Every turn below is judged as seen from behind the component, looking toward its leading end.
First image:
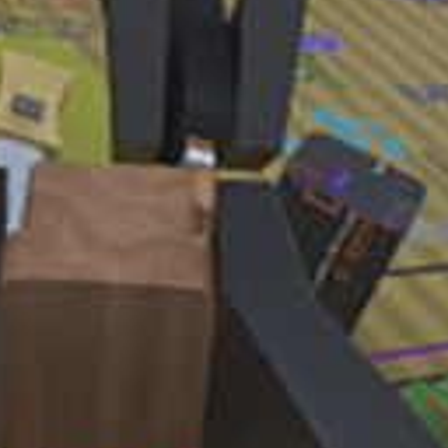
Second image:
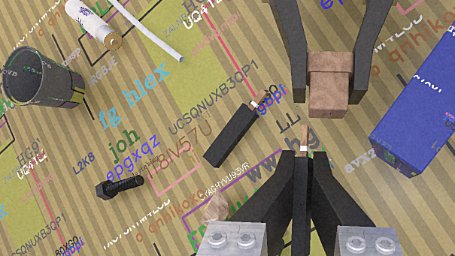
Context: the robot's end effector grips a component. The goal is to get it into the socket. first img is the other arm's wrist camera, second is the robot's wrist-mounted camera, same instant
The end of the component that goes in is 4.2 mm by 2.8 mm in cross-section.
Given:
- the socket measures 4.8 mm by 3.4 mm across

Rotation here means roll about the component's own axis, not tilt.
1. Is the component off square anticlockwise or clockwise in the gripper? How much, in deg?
anticlockwise, 13°
